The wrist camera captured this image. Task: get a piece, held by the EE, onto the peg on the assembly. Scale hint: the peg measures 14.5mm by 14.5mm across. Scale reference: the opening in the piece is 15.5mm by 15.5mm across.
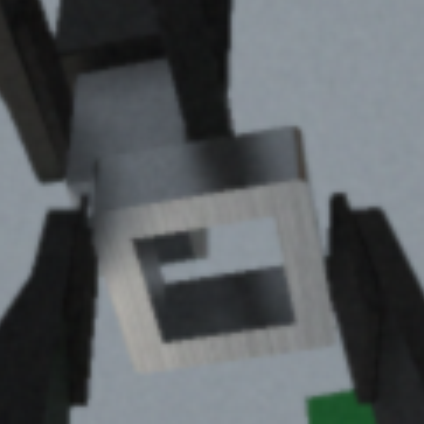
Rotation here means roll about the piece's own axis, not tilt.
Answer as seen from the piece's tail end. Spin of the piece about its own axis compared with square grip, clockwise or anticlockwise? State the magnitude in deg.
Anticlockwise, 12.3°
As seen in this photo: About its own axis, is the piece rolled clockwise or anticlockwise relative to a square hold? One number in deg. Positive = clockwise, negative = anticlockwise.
-12.3
